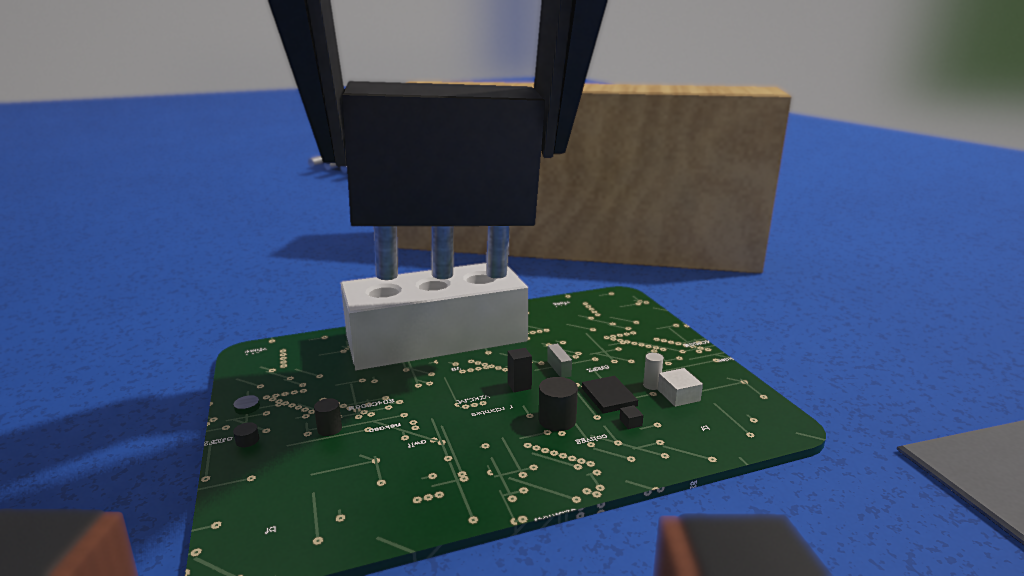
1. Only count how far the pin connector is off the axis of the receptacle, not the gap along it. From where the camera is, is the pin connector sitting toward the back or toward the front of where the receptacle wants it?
front

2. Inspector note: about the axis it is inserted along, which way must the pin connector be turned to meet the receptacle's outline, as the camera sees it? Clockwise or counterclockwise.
counterclockwise

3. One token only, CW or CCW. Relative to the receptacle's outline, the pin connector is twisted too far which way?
CW

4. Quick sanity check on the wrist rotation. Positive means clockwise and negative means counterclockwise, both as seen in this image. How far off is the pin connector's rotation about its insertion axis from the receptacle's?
11°

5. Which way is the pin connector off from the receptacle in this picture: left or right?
right

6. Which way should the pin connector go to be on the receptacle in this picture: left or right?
left

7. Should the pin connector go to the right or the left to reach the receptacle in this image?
The left

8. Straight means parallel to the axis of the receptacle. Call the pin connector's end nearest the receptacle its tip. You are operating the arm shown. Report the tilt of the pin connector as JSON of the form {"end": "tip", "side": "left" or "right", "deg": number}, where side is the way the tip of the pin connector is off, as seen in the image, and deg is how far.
{"end": "tip", "side": "left", "deg": 3}

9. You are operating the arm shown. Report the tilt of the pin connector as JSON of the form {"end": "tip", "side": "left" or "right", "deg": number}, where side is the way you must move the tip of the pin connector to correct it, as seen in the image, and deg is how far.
{"end": "tip", "side": "right", "deg": 3}

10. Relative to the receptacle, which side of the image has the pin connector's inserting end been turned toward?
Left

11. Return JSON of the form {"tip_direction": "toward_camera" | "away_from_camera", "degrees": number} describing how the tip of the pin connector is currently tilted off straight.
{"tip_direction": "away_from_camera", "degrees": 4}
